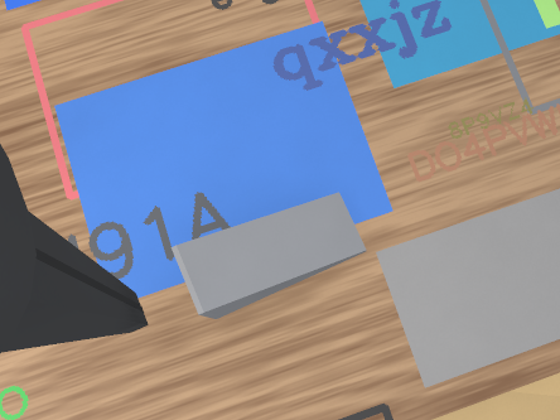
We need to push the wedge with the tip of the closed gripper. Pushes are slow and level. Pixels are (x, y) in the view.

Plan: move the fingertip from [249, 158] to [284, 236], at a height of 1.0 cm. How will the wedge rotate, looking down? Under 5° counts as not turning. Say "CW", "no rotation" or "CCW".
CW
